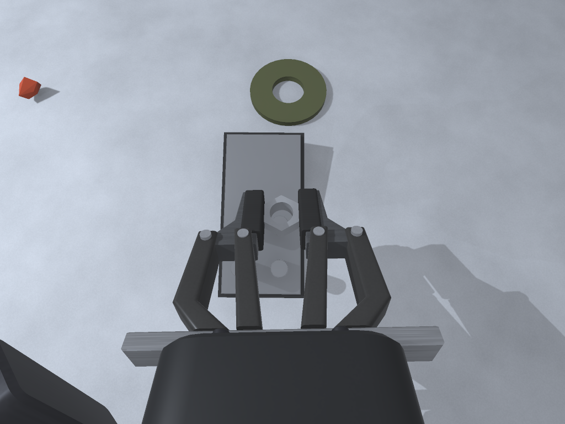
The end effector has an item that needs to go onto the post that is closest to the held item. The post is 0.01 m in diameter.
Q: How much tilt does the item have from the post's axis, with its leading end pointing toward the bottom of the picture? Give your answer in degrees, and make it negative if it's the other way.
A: 18

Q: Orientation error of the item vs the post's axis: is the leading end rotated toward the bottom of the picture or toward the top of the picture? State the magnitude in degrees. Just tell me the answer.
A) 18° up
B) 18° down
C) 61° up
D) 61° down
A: B

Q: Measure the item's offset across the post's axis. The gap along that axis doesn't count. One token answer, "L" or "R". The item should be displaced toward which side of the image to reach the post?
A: L

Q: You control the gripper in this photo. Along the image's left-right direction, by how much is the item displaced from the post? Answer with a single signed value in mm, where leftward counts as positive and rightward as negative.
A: -1.3 mm
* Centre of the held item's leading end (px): (281, 220)
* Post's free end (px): (279, 224)
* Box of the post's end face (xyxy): [271, 215, 288, 232]
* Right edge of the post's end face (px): (288, 224)
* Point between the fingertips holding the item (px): (281, 199)
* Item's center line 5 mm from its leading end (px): (281, 215)
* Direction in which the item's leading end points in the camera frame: [0.03, 0.44, 0.90]

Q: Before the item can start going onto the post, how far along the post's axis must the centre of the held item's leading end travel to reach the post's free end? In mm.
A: Hard to tell when looking along the axis: roughly 10 to 29 mm. A side view would help.
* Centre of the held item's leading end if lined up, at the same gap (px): (279, 219)
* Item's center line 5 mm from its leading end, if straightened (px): (281, 218)
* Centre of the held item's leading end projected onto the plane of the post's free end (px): (282, 224)
